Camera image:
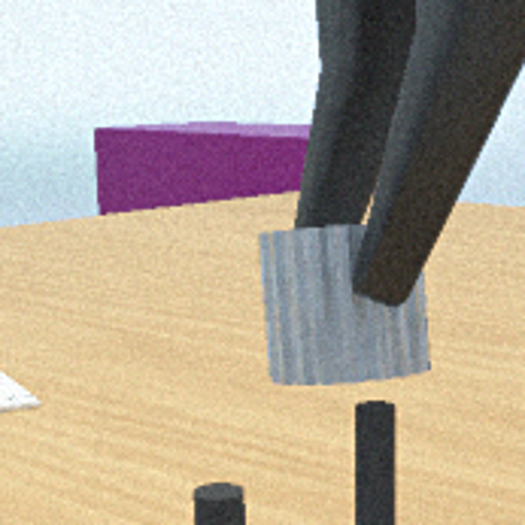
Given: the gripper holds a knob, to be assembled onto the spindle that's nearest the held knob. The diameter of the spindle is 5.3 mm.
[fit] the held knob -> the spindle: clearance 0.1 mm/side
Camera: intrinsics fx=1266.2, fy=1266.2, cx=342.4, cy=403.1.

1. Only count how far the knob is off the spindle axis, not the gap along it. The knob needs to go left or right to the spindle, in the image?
Right
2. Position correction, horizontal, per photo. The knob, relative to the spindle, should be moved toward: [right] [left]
Right
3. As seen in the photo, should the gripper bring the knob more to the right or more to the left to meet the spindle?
It should bring it more to the right.
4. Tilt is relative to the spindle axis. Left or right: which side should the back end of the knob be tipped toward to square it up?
Right
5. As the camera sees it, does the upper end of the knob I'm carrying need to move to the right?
Yes
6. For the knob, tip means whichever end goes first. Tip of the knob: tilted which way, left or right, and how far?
4° to the right
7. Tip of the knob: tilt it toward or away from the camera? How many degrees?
Away, 8°
